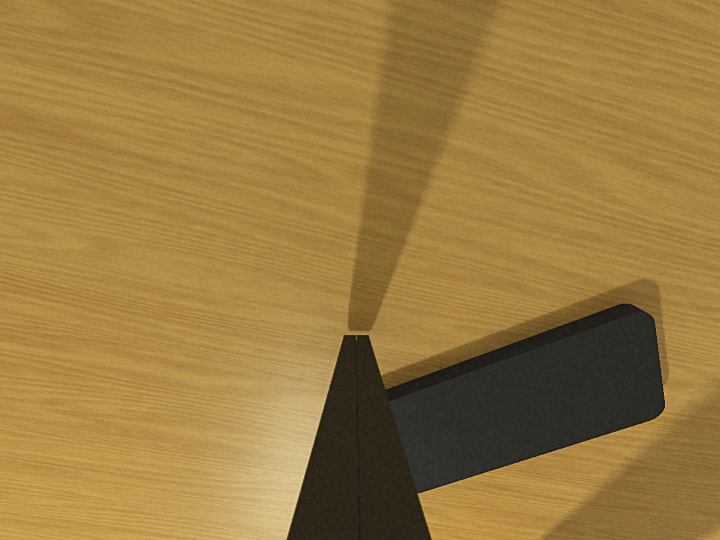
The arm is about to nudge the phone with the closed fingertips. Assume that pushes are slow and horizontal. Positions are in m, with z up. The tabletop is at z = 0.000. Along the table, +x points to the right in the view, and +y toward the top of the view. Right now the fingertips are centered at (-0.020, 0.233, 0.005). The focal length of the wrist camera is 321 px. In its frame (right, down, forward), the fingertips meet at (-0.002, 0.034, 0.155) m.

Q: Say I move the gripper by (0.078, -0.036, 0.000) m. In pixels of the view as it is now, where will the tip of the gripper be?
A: (504, 397)

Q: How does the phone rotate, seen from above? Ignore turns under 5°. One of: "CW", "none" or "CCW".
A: none
